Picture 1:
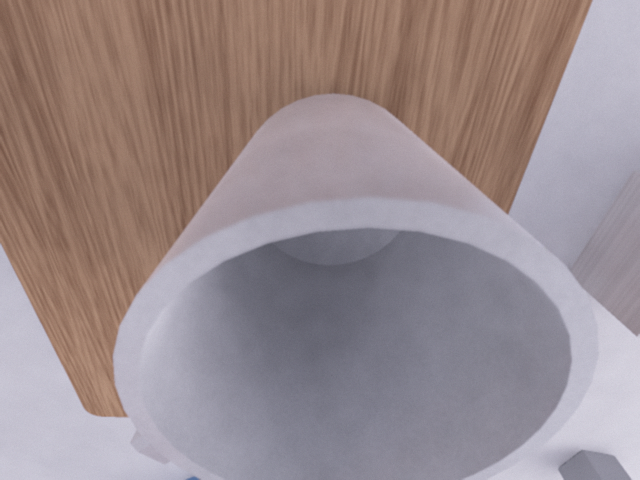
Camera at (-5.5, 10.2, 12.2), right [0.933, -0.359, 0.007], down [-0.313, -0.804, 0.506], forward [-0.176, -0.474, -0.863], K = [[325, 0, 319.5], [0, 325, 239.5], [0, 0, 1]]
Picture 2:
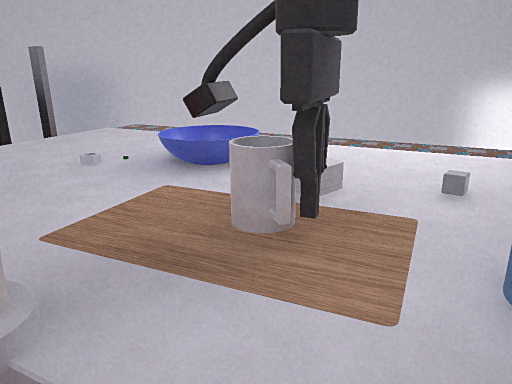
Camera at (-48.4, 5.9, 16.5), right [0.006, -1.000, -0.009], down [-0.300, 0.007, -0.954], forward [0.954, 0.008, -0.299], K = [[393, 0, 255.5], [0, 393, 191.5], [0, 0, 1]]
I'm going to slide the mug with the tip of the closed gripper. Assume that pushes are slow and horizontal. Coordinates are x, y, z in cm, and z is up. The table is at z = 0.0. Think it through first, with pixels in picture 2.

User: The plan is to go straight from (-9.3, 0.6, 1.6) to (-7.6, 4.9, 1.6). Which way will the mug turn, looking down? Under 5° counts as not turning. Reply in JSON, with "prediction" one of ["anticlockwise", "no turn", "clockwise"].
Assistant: Center of mass: (265, 188)
Path: (309, 215) to (267, 210)
Looking along the push, its line passes 0.1 cm left of the center of mass.
That leaves almost no lever to turn it.
Answer: {"prediction": "no turn"}
